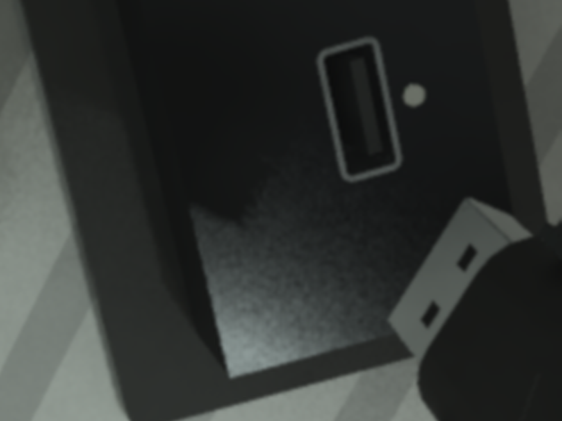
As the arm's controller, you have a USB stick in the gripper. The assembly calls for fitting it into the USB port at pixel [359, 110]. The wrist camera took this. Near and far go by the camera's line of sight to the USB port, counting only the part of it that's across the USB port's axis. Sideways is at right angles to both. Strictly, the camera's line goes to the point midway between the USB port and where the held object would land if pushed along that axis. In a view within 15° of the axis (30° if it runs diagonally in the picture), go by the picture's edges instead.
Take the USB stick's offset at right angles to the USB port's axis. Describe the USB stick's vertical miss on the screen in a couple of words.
Too far down

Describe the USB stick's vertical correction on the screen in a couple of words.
Move it up

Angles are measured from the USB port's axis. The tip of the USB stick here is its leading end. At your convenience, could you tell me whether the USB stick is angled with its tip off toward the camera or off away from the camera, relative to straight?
Toward

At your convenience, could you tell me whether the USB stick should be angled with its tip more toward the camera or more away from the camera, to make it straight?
Away

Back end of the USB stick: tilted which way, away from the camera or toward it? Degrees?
Away from the camera, 5.9°

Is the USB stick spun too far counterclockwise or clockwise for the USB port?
Clockwise

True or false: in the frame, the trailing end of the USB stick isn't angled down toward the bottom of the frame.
False

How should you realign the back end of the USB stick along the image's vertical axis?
Tilt it up

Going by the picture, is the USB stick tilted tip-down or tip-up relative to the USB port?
tip-up
